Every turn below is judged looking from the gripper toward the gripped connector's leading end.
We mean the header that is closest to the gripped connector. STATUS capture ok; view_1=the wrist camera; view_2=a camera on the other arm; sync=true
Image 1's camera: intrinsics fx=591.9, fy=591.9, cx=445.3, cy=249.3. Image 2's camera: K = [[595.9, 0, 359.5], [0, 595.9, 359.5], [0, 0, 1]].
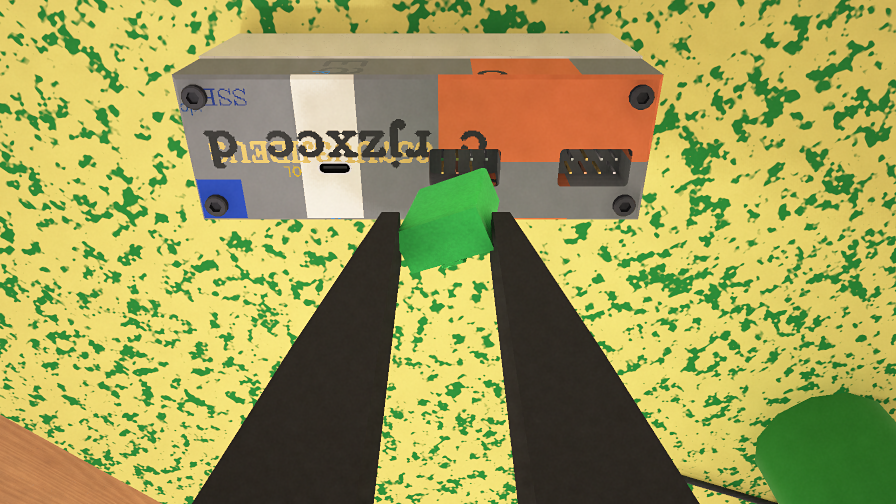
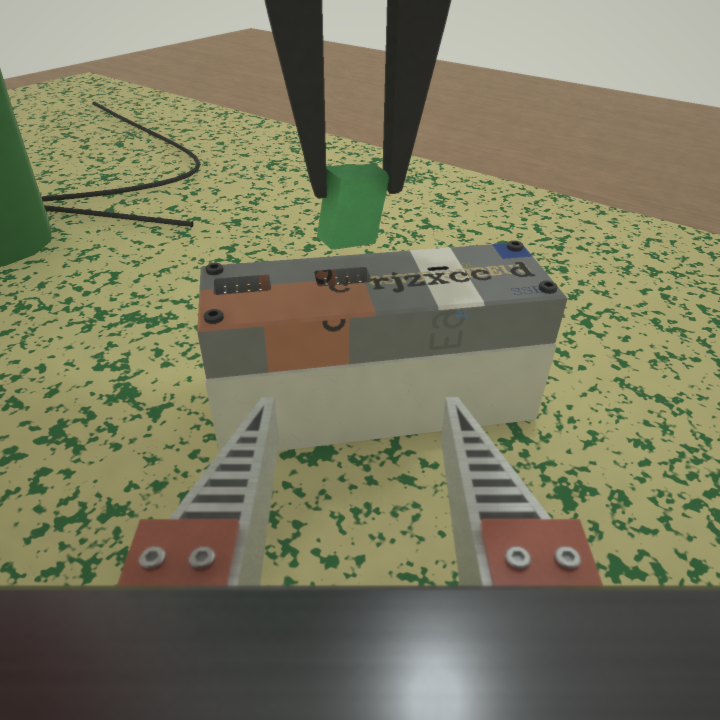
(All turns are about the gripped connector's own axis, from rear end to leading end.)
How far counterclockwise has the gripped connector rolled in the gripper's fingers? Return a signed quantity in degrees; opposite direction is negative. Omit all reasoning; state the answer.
23
